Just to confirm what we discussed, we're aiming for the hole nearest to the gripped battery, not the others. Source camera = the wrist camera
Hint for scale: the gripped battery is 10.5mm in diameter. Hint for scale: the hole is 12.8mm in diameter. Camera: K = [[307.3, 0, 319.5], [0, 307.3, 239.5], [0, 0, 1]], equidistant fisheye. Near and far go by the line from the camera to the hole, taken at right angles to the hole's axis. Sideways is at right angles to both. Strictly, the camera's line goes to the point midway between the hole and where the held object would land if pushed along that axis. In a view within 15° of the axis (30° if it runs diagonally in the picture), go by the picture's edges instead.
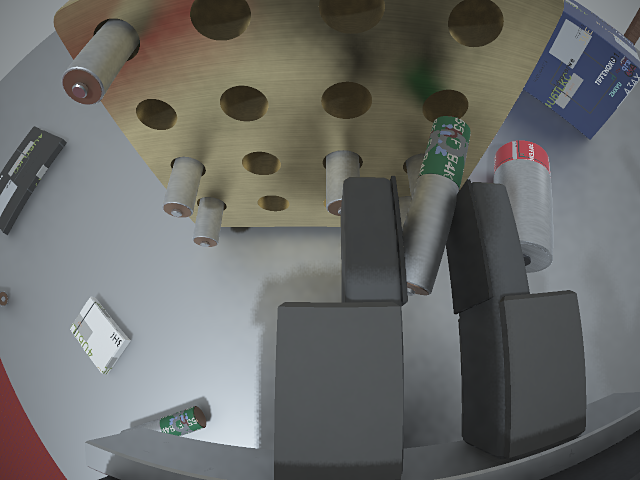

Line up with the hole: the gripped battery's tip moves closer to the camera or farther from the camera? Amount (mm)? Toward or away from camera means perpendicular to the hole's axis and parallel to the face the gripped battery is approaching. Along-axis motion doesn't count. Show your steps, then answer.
Tip at [451, 128], hole at [445, 107]
Gap along the axis ≈ 3.9 mm
Pushed straight in, it lands at [448, 118]
Its miss has a component of 10.9 px farther from the camera
Scale that way ≈ 2.55 px/mm
Offset = 10.9 / 2.55 = 4.3 mm
Answer: closer, 4.3 mm
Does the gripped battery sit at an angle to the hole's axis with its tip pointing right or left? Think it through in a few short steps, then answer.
Tip at [451, 128]
30 mm back along its center line: [426, 229]
If it were straight, that would be at [478, 231]
The difference has a component of 50.6 px left
At about 4.38 px/mm, that's 50.6 / 4.38 = 11.6 mm
Its rear end leans asin(11.6 / 30) = 23° that way, so its tip points right
Answer: right
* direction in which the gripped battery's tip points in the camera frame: [0.37, -0.90, 0.22]
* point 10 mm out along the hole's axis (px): [454, 135]
